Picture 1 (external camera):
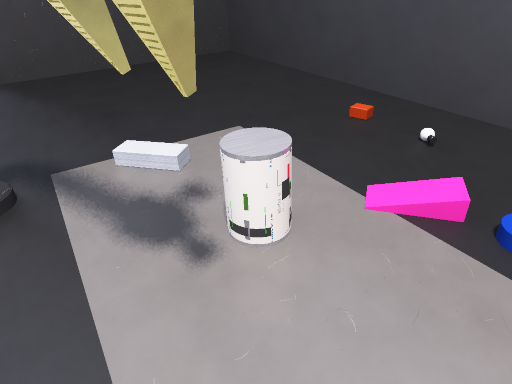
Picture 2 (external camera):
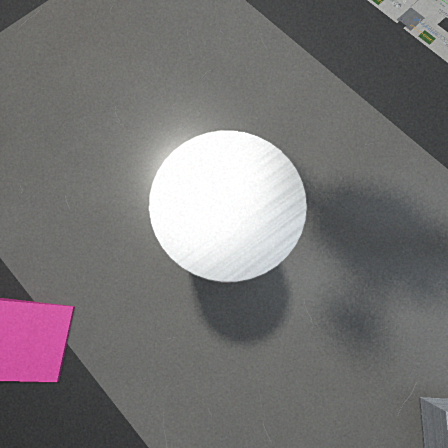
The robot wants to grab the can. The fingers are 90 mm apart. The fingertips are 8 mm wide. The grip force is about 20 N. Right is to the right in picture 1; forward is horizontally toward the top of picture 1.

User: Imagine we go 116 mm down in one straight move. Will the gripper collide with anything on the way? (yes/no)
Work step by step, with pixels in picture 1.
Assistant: Path of the gripper's tip: (154, 81) to (178, 215)
Height above the table: 193 mm to 77 mm
Nothing is in the way.
Answer: no
